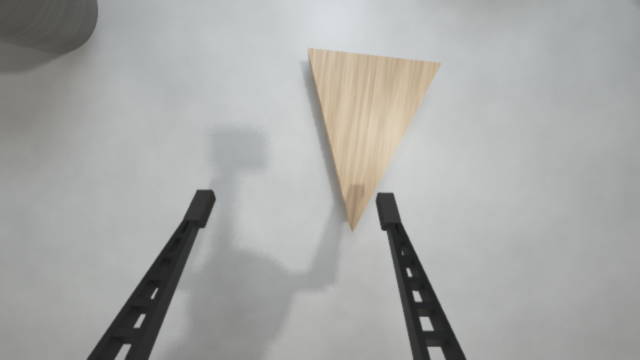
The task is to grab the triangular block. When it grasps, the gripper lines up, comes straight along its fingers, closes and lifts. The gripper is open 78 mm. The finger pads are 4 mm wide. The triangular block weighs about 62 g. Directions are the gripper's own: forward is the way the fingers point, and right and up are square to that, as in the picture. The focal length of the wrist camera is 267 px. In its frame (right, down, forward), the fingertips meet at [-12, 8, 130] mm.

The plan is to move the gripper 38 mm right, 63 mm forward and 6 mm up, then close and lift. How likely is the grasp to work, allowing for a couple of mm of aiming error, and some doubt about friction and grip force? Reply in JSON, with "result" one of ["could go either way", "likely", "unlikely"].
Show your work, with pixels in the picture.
Open fingertips: [301, 118] and [421, 120]
Their height above the table: 10 mm
Way in: clear.
The fingers overlap it by 19 mm from their tips.
Width at the pads: 53 mm
Once gripped, the pads press on it about 20° from head-on.
Weight: about 62 g
Center of mass: [363, 119]
The pads can hold that.
Answer: {"result": "likely"}

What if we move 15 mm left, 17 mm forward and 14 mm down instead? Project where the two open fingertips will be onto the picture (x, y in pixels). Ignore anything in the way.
[202, 189] and [340, 191]

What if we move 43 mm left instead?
[125, 193] and [287, 195]

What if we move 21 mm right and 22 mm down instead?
[264, 223] and [408, 225]

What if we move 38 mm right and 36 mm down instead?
[297, 238] and [431, 240]

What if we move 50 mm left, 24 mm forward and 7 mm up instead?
[130, 152] and [277, 154]

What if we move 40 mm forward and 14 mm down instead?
[239, 164] and [362, 166]

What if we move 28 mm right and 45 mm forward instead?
[282, 142] and [410, 144]
